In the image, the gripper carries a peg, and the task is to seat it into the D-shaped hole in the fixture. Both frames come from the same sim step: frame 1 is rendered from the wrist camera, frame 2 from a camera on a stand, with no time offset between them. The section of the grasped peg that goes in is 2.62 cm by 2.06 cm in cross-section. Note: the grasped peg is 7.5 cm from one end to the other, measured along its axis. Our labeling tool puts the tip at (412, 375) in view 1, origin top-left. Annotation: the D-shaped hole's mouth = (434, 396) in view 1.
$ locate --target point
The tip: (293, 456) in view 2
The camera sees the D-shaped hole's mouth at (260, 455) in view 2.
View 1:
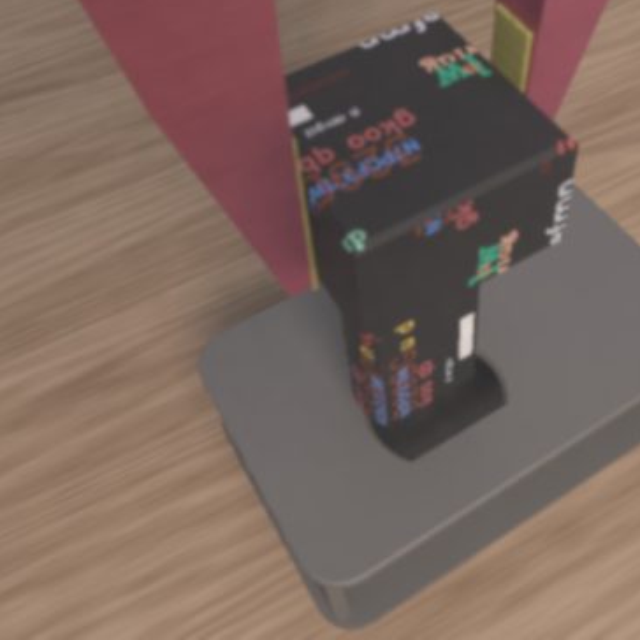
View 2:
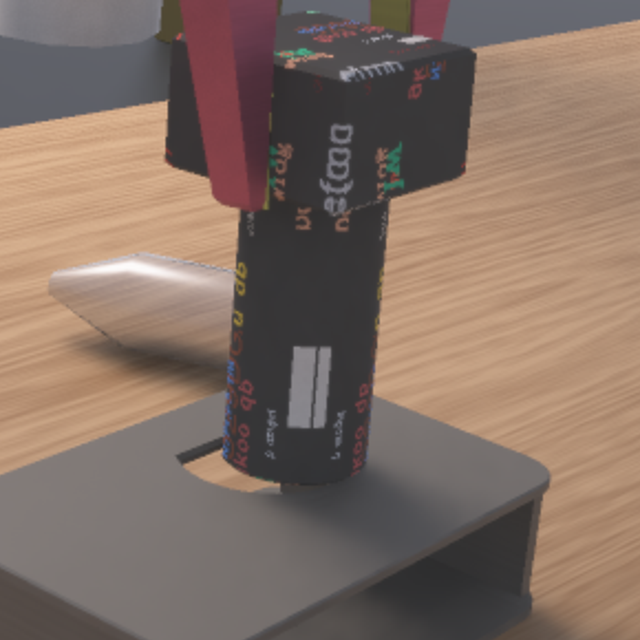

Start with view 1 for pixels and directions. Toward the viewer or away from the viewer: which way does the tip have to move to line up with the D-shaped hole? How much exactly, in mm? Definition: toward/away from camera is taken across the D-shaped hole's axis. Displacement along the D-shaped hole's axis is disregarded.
4 mm toward
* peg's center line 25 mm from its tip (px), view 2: (303, 323)
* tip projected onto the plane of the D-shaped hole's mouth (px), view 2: (292, 464)
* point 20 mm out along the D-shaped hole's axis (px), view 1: (432, 344)
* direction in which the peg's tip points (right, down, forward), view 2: [-0.08, 0.97, 0.24]
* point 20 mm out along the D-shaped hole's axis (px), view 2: (271, 351)

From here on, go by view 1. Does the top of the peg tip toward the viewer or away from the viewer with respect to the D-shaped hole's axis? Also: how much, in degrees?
1 degree toward
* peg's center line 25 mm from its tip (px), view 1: (409, 309)
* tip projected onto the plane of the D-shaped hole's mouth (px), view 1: (412, 379)
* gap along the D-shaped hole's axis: 2 mm

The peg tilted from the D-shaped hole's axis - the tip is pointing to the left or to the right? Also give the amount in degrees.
1 degree left

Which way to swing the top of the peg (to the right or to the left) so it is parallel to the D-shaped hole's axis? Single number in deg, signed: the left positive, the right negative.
1

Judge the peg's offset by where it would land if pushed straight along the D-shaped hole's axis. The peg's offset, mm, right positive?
-4 mm

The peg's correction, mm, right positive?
4 mm
